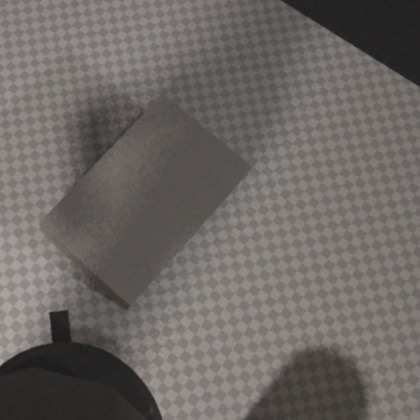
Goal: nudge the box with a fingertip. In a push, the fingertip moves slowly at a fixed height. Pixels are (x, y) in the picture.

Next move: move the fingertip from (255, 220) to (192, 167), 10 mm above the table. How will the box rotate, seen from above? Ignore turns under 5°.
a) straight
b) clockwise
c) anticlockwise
c
